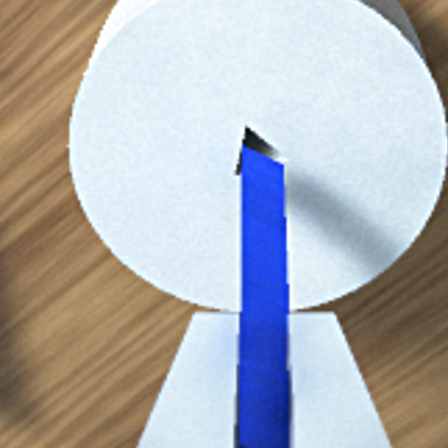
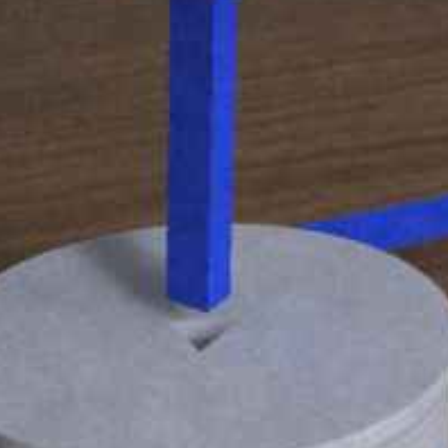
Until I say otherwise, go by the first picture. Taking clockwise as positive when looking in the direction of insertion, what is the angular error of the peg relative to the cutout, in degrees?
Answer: -12°
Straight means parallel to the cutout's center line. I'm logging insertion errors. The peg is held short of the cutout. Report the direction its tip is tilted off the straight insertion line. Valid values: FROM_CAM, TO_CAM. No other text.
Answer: TO_CAM
